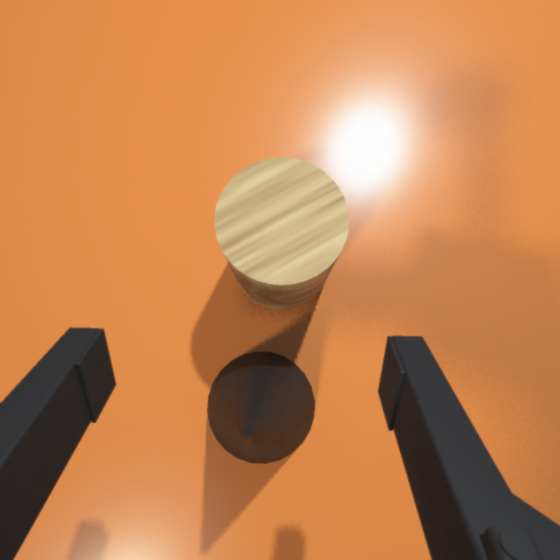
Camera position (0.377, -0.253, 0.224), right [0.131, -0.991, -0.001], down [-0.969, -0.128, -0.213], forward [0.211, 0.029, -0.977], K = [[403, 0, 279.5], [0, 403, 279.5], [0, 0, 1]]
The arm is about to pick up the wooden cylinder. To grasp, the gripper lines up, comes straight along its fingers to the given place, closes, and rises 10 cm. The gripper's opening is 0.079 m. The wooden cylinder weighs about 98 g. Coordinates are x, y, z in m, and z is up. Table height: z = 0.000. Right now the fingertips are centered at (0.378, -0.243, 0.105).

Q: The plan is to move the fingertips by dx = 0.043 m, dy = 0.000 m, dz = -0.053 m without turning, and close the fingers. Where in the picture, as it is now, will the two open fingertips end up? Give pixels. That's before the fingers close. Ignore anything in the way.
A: (182, 262) and (361, 266)

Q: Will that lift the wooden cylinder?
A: Yes

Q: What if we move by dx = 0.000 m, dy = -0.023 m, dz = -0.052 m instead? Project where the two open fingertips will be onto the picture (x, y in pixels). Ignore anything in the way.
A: (216, 367) and (407, 372)

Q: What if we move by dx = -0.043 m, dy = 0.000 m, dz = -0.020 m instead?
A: (106, 496) and (356, 503)

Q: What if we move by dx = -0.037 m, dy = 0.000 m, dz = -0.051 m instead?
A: (143, 454) and (342, 460)

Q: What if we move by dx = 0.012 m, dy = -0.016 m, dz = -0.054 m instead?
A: (205, 336) and (389, 341)

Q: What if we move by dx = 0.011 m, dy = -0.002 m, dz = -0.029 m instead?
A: (153, 330) and (368, 335)

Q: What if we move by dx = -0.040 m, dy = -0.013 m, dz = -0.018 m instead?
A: (148, 493) and (400, 501)

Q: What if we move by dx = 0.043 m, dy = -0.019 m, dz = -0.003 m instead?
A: (202, 229) and (450, 235)

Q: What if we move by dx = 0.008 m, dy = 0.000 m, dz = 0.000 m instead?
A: (116, 331) and (384, 337)
